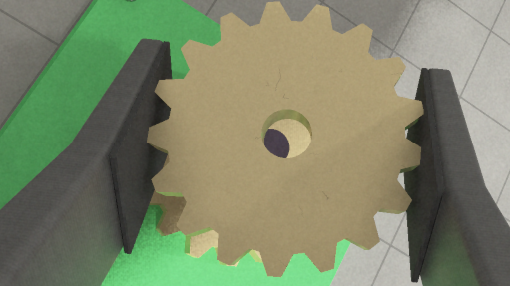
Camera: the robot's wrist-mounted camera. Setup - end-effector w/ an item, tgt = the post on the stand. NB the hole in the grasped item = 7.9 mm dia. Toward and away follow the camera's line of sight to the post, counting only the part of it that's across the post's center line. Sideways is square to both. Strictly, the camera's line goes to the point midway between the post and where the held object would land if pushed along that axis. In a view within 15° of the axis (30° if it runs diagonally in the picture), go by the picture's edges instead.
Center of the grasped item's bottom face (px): (287, 141)
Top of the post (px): (271, 147)
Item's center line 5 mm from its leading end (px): (287, 136)
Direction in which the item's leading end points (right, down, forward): [-0.03, 0.19, 0.98]
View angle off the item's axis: 10°
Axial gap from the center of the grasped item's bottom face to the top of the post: 8.7 mm
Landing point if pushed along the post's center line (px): (273, 148)
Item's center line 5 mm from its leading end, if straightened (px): (297, 137)
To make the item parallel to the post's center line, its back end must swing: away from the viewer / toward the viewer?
Away
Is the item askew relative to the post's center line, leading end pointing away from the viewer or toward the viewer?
Away
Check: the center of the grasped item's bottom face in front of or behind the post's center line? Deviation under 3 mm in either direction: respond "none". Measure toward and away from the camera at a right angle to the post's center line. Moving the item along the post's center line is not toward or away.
none
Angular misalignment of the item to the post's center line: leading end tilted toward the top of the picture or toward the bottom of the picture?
Down
